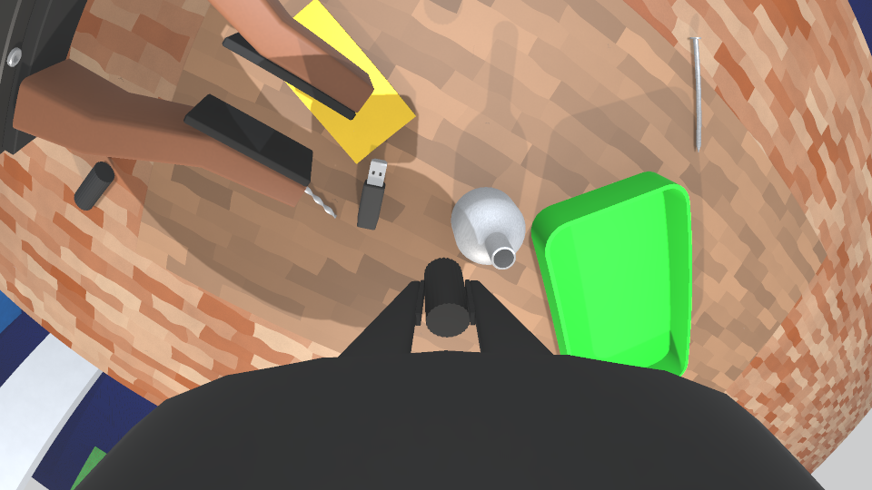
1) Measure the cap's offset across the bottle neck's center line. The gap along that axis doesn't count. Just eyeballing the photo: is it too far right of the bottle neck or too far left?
It's too far left.
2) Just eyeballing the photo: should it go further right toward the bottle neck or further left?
It should go further right.
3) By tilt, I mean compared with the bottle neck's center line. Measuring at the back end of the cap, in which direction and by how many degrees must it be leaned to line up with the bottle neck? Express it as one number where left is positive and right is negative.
-2.5°
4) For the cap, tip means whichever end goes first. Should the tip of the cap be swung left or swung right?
It should be swung left.
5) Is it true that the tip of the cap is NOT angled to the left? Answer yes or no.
yes
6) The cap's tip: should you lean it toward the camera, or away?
away
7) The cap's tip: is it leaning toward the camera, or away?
toward
